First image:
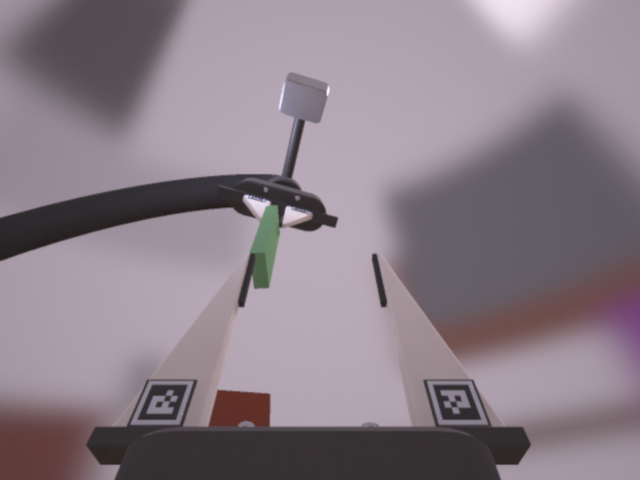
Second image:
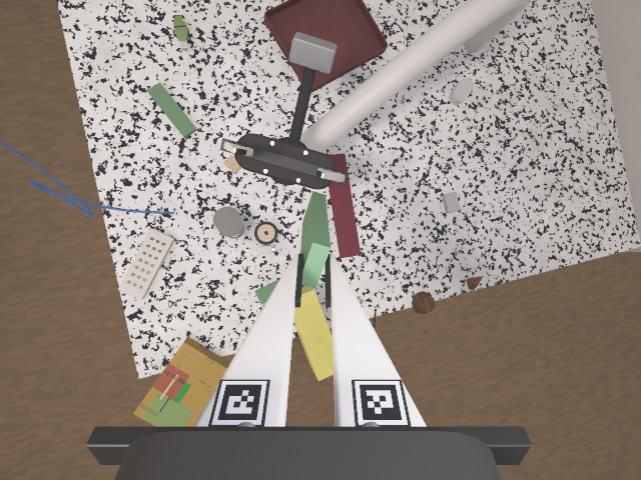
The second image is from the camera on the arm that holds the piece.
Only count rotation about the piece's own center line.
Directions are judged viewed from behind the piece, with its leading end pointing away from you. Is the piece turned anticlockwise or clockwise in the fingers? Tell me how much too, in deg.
clockwise, 18.3 deg
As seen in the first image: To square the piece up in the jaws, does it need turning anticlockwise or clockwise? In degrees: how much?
clockwise, 18.3 deg
